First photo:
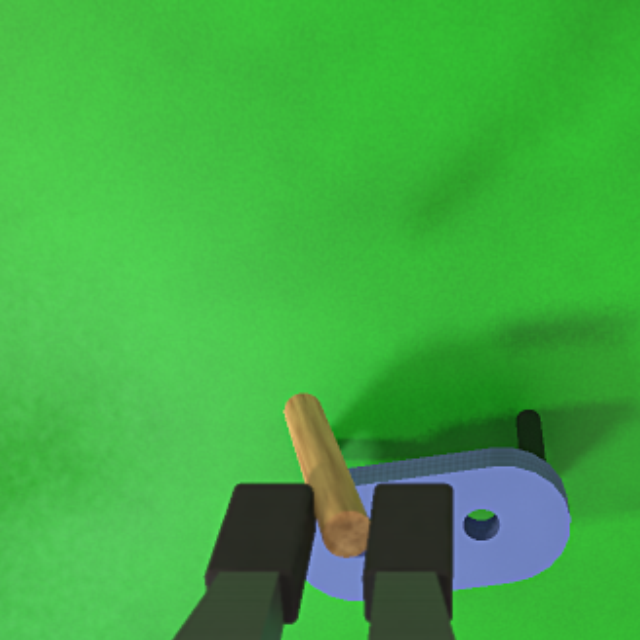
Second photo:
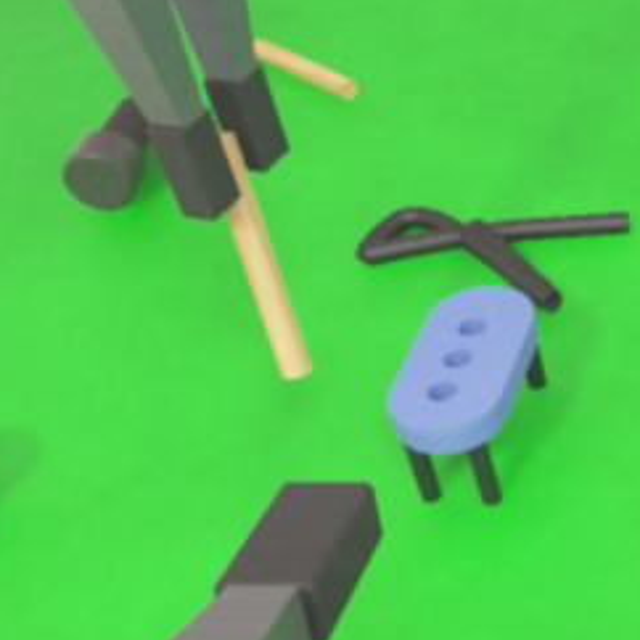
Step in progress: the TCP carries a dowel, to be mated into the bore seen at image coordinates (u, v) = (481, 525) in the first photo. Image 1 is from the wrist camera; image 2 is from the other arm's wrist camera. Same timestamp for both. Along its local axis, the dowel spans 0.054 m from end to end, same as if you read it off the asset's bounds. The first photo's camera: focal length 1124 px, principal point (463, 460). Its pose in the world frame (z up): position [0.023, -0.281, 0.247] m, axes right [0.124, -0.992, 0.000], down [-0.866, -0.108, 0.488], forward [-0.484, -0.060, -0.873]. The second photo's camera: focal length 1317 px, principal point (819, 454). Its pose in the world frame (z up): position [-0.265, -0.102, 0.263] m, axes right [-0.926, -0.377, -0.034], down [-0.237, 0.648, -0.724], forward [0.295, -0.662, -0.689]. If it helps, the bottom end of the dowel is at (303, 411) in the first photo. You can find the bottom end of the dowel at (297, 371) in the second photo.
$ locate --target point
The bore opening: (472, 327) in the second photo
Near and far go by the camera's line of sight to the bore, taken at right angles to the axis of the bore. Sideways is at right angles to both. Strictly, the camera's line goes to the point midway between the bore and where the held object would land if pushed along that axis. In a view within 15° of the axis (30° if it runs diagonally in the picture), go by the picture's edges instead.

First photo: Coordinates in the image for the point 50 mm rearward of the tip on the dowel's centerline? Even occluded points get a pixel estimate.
(343, 523)
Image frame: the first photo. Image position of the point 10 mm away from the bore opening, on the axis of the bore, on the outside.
(482, 555)
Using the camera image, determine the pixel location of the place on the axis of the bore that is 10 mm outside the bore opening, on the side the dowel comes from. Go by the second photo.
(462, 293)
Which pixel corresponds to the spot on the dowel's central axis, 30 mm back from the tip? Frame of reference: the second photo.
(254, 244)
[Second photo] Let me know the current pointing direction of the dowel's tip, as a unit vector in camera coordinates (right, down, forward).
[0.13, 0.88, 0.47]
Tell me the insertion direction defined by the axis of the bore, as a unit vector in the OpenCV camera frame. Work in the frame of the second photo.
[0.03, 0.72, 0.69]
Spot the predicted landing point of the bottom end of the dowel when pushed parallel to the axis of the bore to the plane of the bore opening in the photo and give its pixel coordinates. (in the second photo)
(306, 392)
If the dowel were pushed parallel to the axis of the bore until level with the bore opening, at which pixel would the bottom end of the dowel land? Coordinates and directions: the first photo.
(307, 395)
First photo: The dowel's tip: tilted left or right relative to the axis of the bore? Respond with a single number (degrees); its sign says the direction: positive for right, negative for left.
-12
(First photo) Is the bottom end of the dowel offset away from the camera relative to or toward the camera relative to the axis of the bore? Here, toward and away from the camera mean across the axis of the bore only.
toward
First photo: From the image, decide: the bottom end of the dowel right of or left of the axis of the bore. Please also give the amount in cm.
left, 3.34 cm
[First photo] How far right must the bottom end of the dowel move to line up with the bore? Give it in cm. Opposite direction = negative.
3.34
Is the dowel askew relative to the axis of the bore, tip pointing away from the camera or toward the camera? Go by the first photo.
away
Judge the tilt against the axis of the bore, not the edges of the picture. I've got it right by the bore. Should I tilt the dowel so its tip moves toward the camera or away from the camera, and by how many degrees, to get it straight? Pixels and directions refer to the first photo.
Tip toward the camera, 11°
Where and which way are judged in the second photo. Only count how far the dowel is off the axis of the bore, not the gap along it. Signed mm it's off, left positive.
40.0 mm
